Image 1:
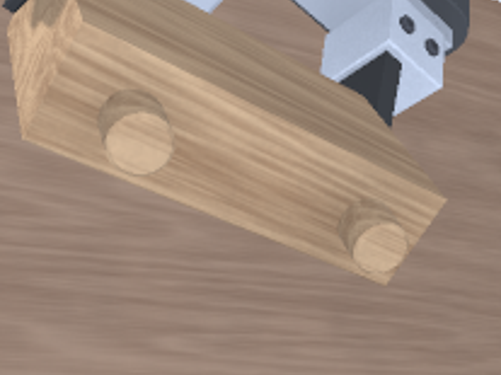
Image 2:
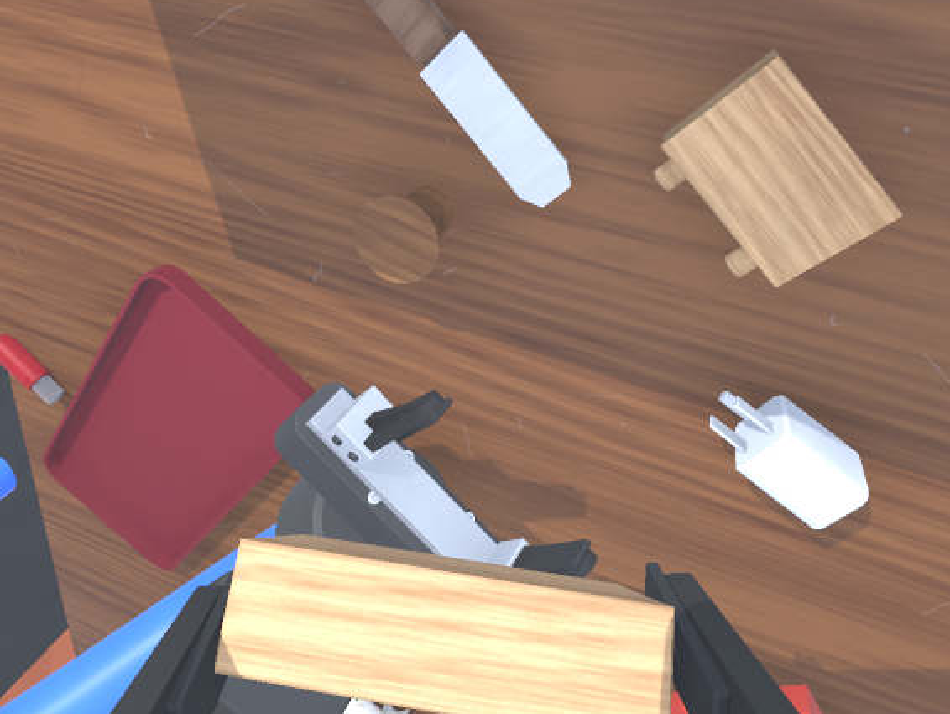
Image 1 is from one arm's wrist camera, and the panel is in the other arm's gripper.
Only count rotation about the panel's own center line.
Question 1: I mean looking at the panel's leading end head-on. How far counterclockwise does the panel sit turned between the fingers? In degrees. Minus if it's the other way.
10
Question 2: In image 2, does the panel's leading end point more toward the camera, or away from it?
away
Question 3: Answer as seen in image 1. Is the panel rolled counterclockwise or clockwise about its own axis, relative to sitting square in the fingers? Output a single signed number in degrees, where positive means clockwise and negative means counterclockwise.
-10
